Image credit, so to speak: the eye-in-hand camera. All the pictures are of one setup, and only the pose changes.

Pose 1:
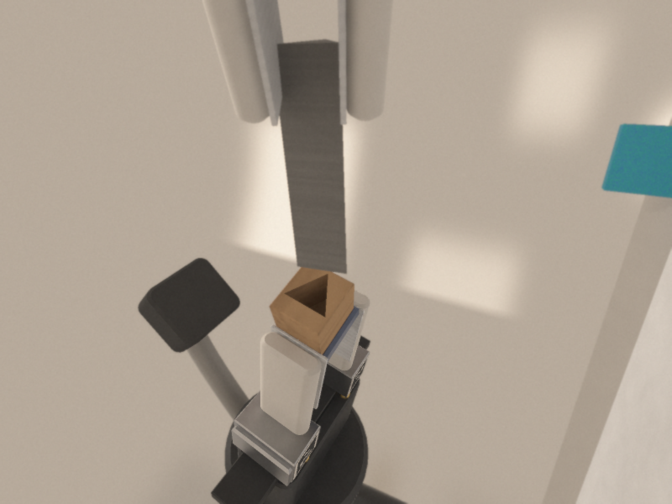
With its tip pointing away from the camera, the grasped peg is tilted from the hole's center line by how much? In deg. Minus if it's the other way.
-21
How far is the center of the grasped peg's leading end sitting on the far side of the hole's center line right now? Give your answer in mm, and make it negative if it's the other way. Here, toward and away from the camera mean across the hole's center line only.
2.5
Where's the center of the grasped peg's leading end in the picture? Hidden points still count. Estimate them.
(326, 261)
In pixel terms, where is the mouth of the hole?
(312, 294)
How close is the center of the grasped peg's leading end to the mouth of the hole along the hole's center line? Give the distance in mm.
12.9 mm

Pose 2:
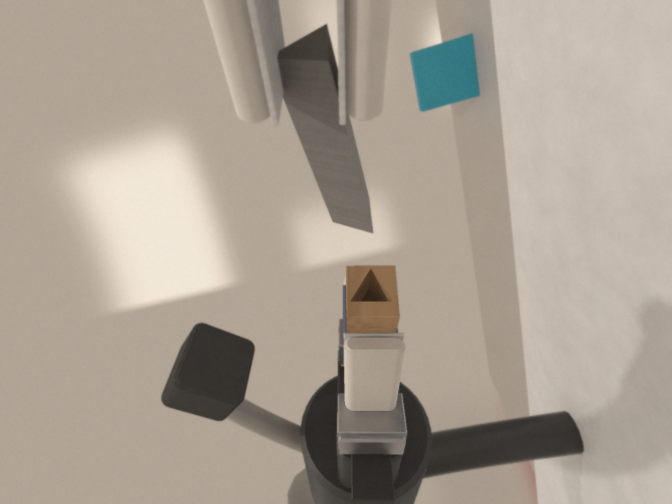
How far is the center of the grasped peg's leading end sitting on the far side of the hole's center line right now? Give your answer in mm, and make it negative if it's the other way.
12.3
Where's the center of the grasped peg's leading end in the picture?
(358, 217)
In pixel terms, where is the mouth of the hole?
(371, 289)
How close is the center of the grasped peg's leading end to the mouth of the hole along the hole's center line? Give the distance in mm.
24.1 mm
